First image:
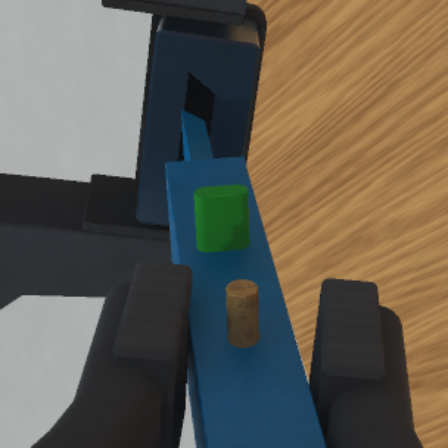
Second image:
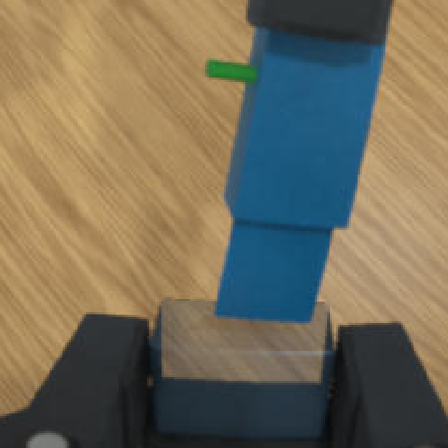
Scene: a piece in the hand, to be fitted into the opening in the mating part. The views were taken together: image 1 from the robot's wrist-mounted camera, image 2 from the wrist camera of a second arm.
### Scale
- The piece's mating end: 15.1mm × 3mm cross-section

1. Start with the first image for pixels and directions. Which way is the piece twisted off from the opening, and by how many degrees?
Counterclockwise, 10°
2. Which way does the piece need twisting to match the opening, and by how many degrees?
Clockwise, 10°
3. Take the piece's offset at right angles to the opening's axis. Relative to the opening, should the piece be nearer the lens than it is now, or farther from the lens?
Nearer
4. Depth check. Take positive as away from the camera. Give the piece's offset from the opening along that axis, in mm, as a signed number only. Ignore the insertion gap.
+3
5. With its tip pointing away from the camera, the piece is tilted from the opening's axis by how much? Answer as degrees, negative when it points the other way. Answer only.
-9
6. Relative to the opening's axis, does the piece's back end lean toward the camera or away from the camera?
Away
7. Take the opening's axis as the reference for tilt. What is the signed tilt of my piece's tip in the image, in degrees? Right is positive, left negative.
-8°
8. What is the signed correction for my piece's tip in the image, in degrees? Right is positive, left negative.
8°
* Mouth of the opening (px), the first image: x=196, y=136
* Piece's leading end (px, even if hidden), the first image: x=194, y=157
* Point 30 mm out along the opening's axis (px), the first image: x=188, y=210
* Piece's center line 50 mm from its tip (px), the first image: x=241, y=387
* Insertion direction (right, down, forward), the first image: [-0.04, -0.41, 0.91]
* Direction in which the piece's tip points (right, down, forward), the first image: [-0.15, -0.55, 0.82]
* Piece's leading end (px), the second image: x=260, y=316
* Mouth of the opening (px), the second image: x=243, y=324
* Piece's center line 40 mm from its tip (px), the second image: x=314, y=63
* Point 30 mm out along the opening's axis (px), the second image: x=250, y=147
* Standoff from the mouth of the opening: 2 mm
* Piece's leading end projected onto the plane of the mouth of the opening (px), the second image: x=260, y=324
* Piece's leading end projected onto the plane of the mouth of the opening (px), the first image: x=195, y=154
